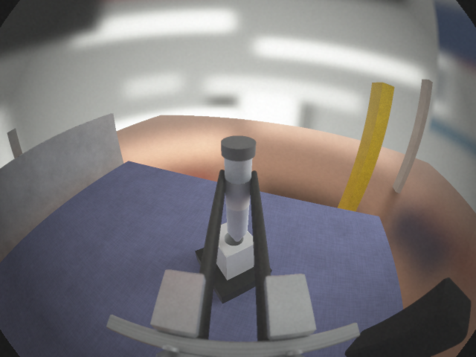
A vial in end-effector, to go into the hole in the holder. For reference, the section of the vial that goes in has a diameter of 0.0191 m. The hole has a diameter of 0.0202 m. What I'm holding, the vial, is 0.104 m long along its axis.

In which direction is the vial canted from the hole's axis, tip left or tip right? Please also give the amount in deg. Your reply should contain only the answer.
1° right
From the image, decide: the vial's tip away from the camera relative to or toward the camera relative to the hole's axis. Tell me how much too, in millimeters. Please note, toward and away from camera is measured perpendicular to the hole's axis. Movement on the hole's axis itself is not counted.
4 mm toward
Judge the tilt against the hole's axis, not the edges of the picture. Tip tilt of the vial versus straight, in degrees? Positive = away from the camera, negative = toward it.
+3°
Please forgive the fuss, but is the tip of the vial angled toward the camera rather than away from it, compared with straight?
No
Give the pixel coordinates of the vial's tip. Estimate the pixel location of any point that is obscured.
(237, 239)
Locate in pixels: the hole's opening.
(233, 238)
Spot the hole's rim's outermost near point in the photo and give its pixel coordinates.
(233, 245)
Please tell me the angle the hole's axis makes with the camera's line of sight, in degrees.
39
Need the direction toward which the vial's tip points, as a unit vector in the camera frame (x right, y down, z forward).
[-0.01, 0.83, 0.56]
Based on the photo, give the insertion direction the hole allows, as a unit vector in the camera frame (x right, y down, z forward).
[-0.03, 0.86, 0.52]
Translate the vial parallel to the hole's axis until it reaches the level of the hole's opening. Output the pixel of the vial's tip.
(237, 241)
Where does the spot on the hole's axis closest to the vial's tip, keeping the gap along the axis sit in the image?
(233, 236)
